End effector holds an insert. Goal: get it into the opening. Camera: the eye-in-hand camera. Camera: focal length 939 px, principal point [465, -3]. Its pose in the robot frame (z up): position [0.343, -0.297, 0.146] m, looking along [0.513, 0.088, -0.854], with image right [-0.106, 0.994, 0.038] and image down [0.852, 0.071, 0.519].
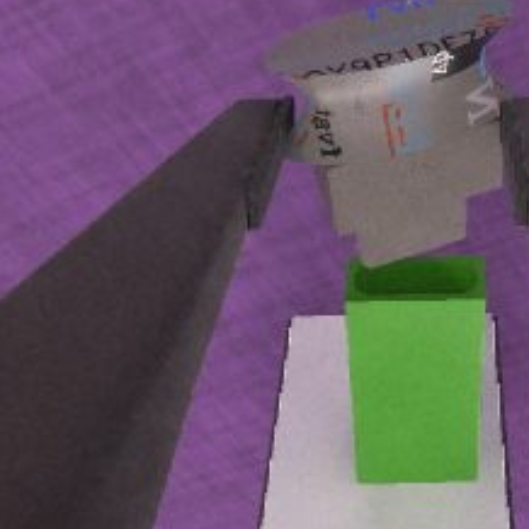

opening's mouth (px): [415, 278]
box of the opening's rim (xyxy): [354, 262, 476, 294]
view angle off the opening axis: 42.1°
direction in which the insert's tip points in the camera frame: [0.04, 0.86, 0.51]
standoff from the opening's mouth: 10.7 mm
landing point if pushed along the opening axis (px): [414, 291]
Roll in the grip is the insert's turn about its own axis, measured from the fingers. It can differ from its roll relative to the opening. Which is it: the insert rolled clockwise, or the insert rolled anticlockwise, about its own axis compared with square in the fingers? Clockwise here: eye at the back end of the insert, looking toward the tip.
anticlockwise
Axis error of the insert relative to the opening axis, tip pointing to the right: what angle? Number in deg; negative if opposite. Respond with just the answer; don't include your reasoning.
+3.7
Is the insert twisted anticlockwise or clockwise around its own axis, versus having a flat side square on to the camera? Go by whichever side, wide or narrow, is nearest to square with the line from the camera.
anticlockwise
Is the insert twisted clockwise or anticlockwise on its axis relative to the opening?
anticlockwise
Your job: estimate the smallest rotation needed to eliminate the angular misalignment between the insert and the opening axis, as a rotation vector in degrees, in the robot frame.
[0, 1, -4]
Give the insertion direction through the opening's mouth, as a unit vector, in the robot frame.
[1.00, 0.08, 0.00]
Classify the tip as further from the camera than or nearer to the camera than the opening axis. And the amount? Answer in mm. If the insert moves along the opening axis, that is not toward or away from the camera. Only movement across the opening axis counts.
nearer, 2.8 mm
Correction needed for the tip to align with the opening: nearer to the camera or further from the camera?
further
